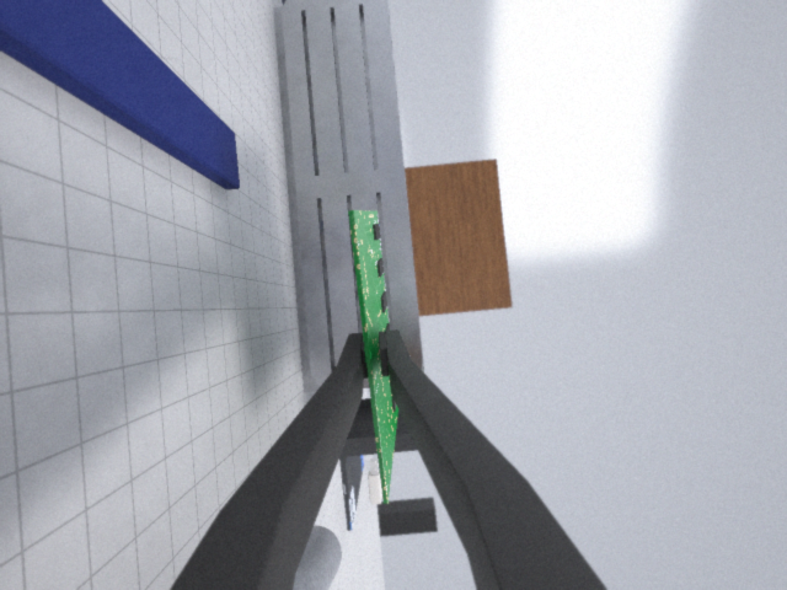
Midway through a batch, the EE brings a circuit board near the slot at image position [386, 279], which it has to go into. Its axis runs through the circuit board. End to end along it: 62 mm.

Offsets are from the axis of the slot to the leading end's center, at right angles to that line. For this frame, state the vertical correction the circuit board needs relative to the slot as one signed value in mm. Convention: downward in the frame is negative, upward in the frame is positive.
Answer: +18.8 mm
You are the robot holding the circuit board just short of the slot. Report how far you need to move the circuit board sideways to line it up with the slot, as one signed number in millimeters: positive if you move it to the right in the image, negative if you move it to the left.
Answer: -1.1 mm
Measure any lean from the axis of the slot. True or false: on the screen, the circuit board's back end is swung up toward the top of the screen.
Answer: False
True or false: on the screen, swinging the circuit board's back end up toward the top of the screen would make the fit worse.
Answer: False
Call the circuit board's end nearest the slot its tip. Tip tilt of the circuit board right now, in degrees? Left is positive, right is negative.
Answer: -3°
